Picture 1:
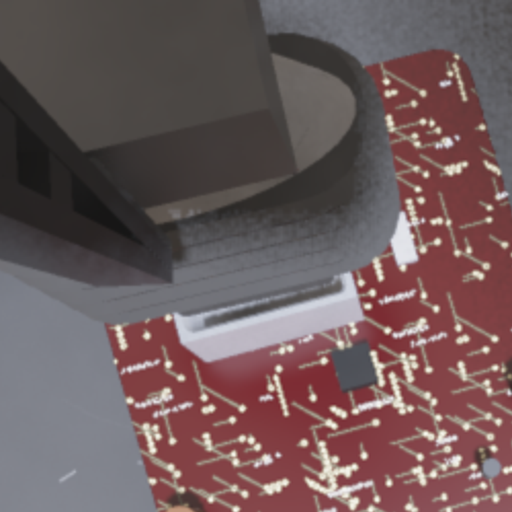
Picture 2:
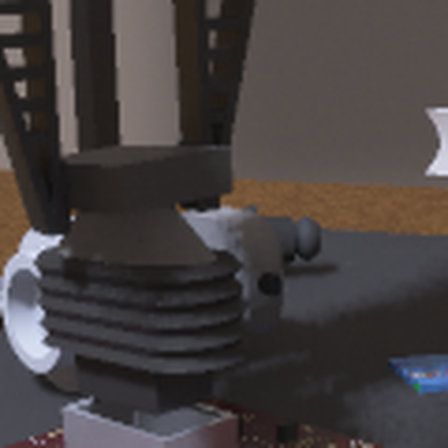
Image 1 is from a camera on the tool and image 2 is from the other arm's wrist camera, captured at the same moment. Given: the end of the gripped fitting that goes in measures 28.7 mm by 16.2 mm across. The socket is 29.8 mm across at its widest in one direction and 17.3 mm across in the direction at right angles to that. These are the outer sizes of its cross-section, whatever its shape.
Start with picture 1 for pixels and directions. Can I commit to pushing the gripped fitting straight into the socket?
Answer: Not yet. Tilt the gripped fitting's top 3 degrees right, pivoting on its tip. Roll it 3 degrees counterclockwise, as seen from its top. Then guide it straight in.
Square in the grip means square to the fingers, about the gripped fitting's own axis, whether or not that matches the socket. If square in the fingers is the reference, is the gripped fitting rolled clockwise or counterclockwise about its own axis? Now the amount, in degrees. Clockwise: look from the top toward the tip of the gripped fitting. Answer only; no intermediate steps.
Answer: 9 degrees counterclockwise
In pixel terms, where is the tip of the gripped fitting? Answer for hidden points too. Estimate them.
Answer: [250, 259]
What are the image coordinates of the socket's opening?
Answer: [254, 265]
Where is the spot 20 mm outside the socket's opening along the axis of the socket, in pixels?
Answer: [216, 206]
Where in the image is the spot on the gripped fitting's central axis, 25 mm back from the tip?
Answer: [186, 180]
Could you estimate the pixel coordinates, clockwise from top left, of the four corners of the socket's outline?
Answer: [164, 241], [318, 201], [343, 288], [189, 329]
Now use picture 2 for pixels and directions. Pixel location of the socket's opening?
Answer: [147, 411]
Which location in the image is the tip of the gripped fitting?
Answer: [145, 397]
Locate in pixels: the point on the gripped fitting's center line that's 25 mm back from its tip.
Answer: [134, 286]
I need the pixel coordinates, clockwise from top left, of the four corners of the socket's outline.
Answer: [75, 406], [132, 388], [223, 415], [165, 436]
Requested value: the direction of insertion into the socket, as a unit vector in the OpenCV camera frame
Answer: [0.06, 0.97, 0.24]
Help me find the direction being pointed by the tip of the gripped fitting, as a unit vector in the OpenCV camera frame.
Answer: [0.10, 0.98, 0.20]
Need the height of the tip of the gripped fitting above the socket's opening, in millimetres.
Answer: 3.4
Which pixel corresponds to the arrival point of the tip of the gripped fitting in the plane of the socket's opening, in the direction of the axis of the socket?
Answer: [146, 411]
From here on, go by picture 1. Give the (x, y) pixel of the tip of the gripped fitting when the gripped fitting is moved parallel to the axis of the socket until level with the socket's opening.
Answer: [255, 267]
